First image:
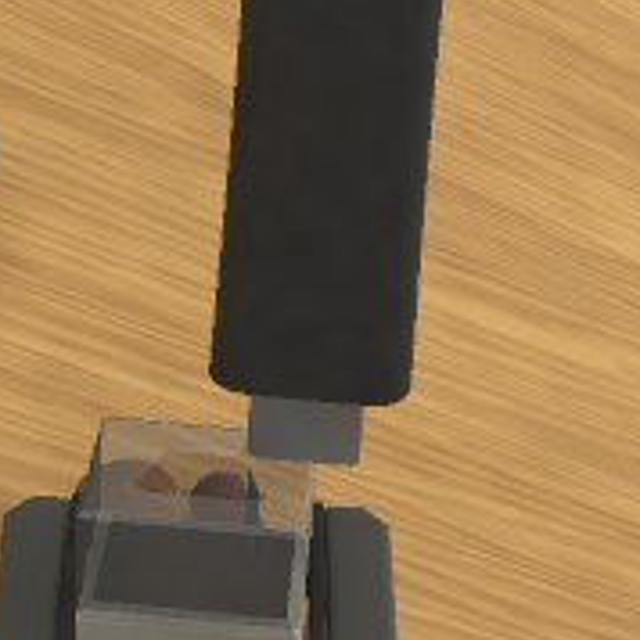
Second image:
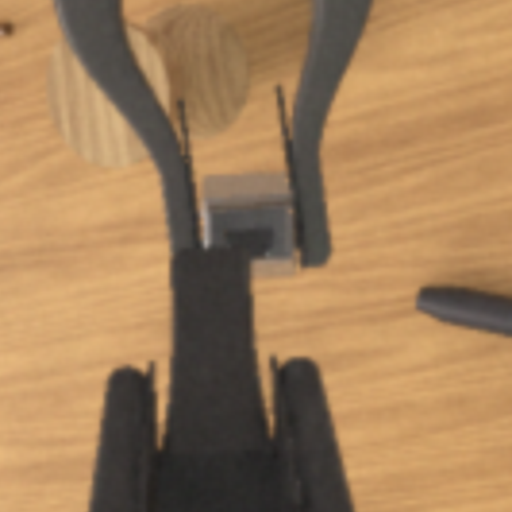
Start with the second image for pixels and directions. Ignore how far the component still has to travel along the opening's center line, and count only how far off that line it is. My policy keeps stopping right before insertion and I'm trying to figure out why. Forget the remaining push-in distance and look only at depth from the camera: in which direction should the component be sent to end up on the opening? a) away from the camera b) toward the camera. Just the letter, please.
b
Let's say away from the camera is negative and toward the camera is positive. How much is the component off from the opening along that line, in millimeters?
-2.1 mm
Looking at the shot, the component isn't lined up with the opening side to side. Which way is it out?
Left
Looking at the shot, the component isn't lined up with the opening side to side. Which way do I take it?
Right
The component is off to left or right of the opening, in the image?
Left
